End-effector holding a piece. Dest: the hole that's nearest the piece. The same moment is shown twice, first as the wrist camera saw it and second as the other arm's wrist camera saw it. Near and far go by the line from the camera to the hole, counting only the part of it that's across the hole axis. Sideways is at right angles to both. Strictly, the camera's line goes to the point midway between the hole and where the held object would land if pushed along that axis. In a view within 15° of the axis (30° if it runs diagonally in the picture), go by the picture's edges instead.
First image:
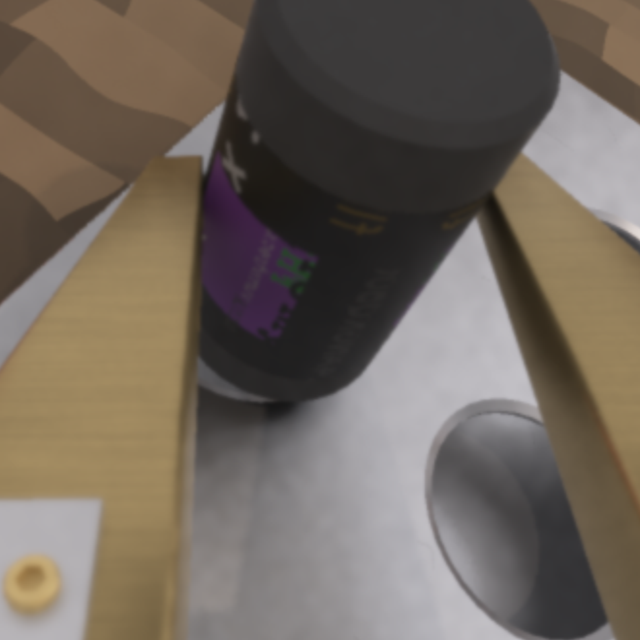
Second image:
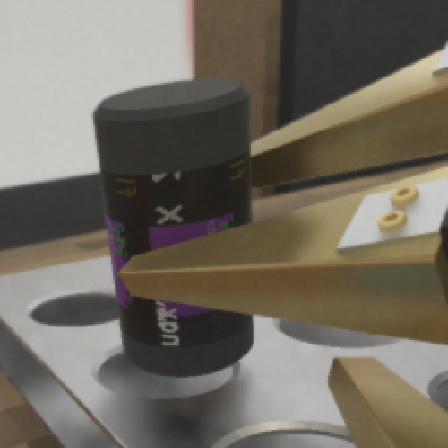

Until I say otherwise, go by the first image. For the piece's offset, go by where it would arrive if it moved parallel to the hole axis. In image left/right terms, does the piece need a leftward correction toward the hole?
Yes
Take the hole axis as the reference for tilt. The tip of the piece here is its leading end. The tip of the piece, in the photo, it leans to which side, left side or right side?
right
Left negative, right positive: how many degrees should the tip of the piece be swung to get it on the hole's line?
-6.0°
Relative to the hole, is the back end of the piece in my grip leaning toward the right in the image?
No
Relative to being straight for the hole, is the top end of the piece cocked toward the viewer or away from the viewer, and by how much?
Toward the viewer, 3.6°
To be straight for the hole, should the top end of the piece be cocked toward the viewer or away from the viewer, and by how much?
Away from the viewer, 3.6°
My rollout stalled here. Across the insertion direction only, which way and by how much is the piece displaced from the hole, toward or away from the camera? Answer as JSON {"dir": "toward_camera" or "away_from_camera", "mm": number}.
{"dir": "toward_camera", "mm": 3}
